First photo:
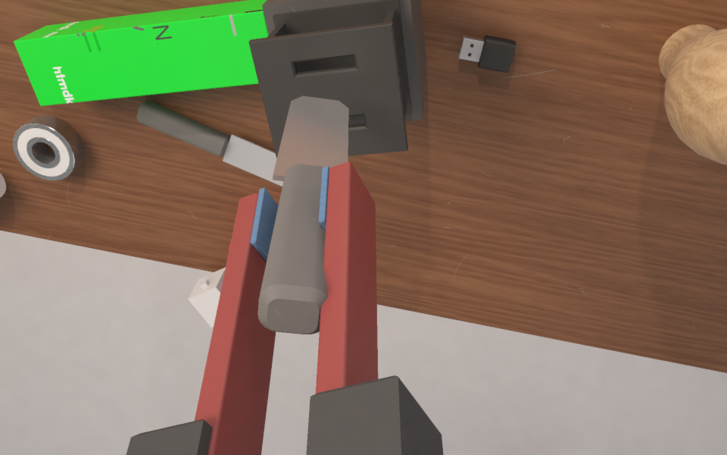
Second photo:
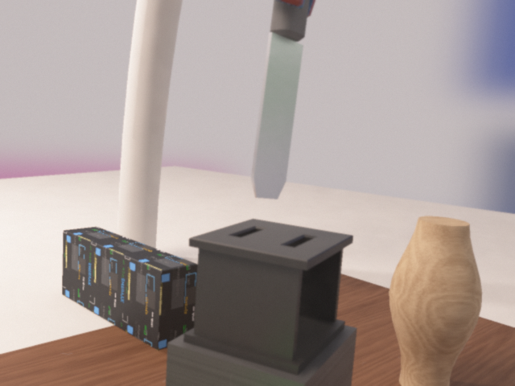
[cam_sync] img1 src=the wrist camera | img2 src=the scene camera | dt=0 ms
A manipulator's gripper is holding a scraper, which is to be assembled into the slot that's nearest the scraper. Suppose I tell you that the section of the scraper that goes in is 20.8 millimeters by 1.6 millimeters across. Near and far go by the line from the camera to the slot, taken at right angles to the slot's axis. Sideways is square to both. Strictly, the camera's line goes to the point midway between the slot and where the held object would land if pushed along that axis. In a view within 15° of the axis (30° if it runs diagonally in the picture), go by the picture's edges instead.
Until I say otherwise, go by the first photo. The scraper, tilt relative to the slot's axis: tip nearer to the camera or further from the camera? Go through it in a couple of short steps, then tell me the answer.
If it were straight, the scraper would be seen about 23° from end-on
It's seen about 20° from end-on
Its rear end leans 23 - 20 = 3° nearer to the camera, so its tip points further from the camera
Answer: further
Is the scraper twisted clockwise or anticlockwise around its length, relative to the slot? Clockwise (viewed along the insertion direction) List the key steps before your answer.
Across its tip, its midline runs from [302, 96] to [338, 101]
Matched to the slot, that would run from [302, 101] to [338, 96]
So it's rolled about 17° clockwise
Answer: clockwise
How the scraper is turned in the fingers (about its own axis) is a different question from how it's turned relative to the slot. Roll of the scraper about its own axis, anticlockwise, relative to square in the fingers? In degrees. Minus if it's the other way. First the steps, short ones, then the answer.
Across its tip, its midline runs from [302, 96] to [338, 101]
Square in the fingers, that would run from [304, 106] to [337, 92]
So it's rolled about 31° clockwise
Answer: -31
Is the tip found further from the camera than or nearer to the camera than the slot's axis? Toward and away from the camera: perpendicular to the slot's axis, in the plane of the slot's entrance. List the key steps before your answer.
The first photo: tip at [320, 99], slot at [324, 66]
The second photo: tip at [266, 198], slot at [248, 231]
Let g be the gap along the axis, d the offset away from the first photo's camera, and s the offset to the right in the first photo
s ≈ 4.2 mm
In the first photo it looks 11.2 mm out along the axis: 0.34 g + 0.94 d - 0.02 s = 11.2
In the second photo it looks 14.5 mm out along the axis: 0.98 g - 0.19 d + 0.1 s = 14.5
Solving: g = 15.6 mm, d = 6.4 mm
Answer: further
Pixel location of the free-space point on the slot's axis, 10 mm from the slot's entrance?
[320, 74]
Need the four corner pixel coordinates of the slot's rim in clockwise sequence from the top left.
[293, 63], [353, 56], [355, 68], [295, 75]
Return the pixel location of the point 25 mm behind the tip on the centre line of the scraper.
[317, 124]
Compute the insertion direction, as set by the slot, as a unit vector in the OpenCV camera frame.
[0.10, -0.52, 0.85]
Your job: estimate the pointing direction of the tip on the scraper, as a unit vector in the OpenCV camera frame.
[-0.02, -0.51, 0.86]
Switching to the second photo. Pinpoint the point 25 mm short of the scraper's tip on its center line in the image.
[273, 140]
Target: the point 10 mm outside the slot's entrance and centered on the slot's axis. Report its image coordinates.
[250, 208]
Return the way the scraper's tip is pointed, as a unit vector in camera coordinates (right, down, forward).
[-0.12, 0.99, 0.04]
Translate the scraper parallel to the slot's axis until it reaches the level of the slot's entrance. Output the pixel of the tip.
[263, 234]
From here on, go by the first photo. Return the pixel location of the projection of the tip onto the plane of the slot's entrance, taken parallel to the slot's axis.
[327, 85]
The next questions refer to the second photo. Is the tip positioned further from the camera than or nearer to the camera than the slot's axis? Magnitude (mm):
3.6 mm nearer
